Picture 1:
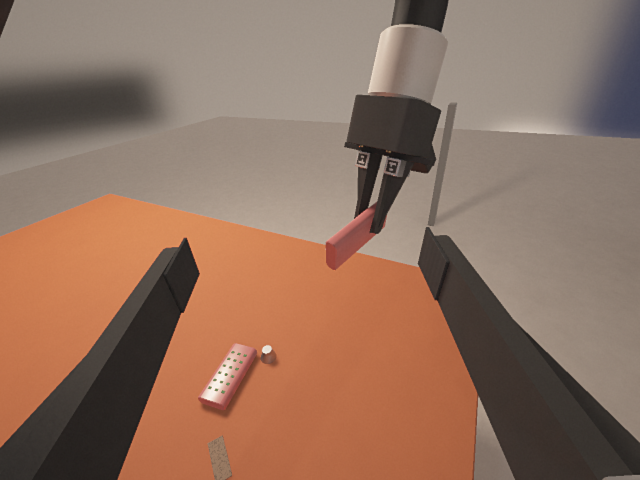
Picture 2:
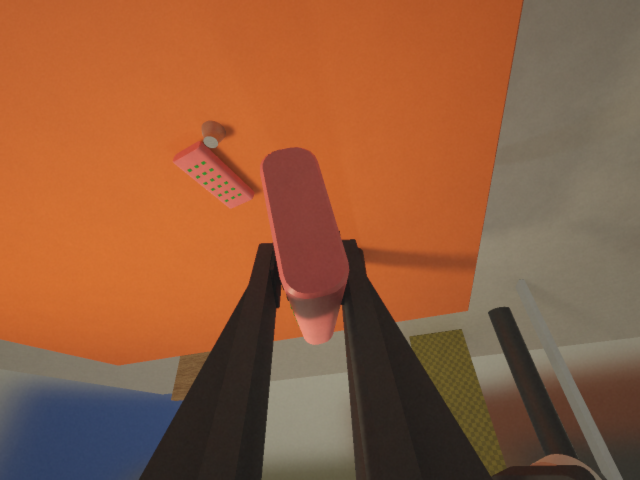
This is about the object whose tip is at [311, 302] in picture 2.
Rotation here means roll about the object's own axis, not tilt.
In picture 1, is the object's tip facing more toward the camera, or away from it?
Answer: toward
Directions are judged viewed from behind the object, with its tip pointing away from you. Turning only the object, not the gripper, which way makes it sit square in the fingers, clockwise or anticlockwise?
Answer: clockwise
